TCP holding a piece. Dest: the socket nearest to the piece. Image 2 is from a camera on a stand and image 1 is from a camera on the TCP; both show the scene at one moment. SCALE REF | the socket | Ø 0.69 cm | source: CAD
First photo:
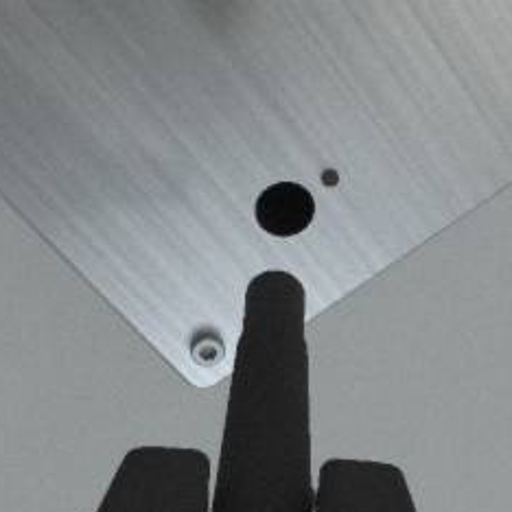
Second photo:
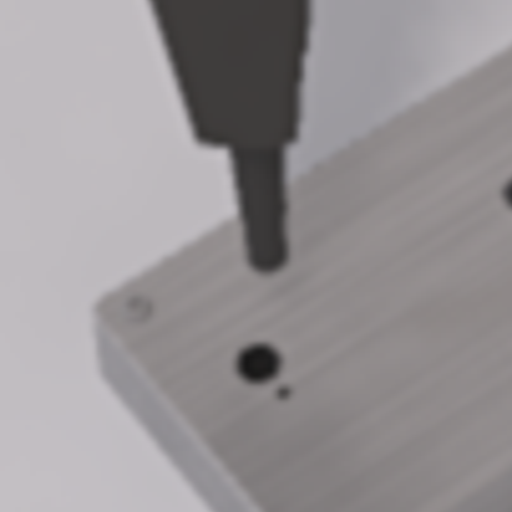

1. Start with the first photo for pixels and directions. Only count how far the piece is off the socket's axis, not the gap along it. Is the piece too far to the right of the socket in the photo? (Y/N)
N

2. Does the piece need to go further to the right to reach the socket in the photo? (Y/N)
Y

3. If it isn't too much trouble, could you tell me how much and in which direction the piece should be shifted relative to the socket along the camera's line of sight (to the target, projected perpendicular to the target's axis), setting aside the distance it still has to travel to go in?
2.6 mm away from the camera

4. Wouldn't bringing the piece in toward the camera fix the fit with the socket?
No

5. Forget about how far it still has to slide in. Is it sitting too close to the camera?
Yes

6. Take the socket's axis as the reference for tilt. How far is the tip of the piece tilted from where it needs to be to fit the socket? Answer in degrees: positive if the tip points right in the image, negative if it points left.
+8°

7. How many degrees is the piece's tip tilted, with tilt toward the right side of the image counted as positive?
8°
